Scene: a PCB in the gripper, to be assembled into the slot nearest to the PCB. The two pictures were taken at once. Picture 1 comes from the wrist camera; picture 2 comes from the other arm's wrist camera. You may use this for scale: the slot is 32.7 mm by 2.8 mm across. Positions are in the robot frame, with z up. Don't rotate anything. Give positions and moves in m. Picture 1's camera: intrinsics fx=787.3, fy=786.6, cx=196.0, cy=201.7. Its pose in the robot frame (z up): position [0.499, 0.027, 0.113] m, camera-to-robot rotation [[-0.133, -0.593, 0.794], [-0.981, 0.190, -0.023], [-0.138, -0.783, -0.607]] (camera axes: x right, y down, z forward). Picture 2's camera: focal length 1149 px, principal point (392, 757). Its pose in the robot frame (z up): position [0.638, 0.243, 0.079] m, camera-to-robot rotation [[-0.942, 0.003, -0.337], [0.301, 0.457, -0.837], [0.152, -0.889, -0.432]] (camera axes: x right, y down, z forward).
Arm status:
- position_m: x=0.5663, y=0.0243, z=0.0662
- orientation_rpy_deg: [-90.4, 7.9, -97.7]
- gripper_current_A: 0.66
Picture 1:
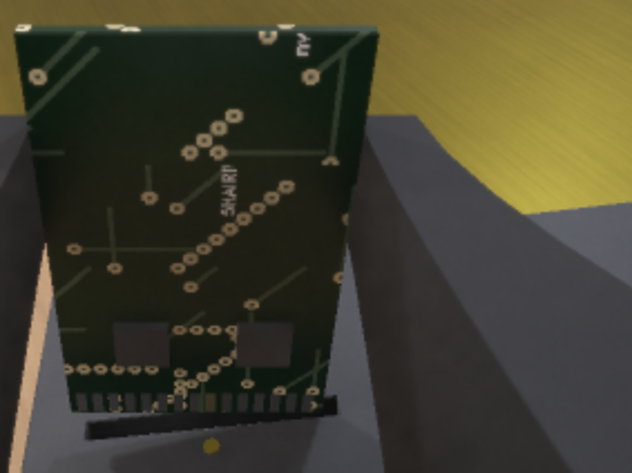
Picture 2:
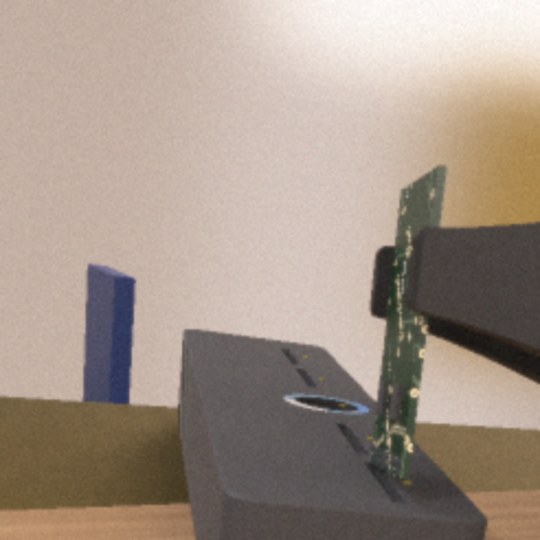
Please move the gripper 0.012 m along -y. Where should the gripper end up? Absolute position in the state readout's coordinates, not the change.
x=0.5663, y=0.0123, z=0.0662
